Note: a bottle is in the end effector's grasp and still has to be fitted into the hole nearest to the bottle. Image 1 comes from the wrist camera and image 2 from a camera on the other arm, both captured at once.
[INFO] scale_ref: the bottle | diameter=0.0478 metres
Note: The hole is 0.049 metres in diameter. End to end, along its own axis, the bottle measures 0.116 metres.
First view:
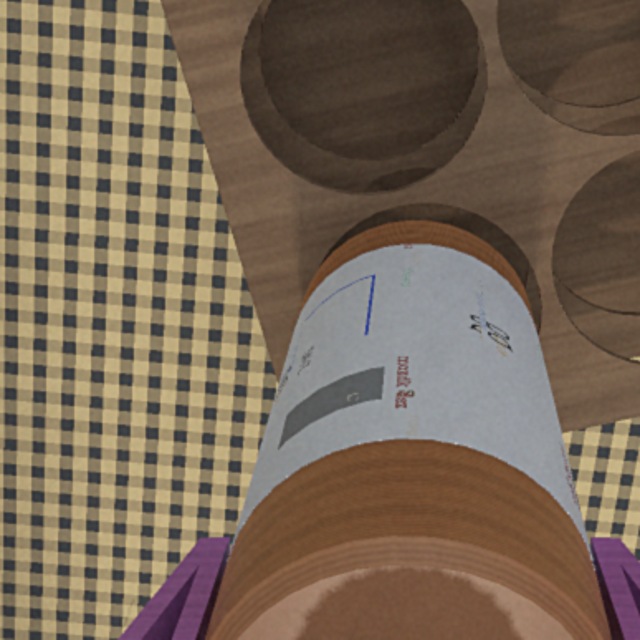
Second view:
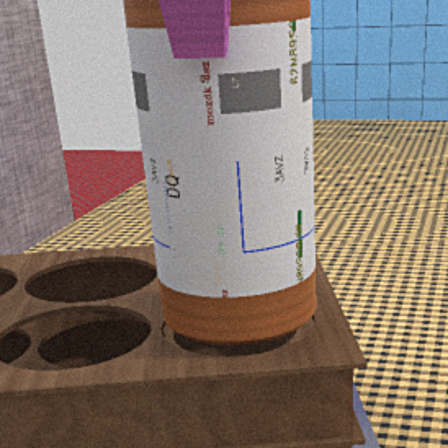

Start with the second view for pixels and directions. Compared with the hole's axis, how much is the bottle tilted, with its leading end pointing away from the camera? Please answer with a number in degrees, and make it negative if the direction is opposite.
1
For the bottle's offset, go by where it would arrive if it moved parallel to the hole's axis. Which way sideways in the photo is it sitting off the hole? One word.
right
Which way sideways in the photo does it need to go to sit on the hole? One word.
left
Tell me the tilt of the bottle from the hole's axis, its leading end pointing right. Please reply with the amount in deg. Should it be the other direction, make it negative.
0
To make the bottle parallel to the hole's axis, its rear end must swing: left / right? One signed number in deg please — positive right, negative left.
0
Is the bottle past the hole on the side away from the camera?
No
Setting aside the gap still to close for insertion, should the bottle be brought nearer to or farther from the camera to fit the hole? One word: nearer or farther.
farther
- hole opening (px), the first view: [425, 314]
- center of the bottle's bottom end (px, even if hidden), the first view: [416, 326]
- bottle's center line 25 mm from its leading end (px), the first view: [414, 385]
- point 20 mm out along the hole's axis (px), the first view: [426, 357]
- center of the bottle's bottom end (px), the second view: [240, 314]
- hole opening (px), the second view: [238, 322]
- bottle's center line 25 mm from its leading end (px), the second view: [234, 237]
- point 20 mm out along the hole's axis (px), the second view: [234, 262]
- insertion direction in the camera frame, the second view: [0.04, 0.88, 0.48]
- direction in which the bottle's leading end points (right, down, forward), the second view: [0.04, 0.87, 0.49]
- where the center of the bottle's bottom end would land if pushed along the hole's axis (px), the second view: [240, 325]
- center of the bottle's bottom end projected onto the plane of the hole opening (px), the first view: [416, 319]
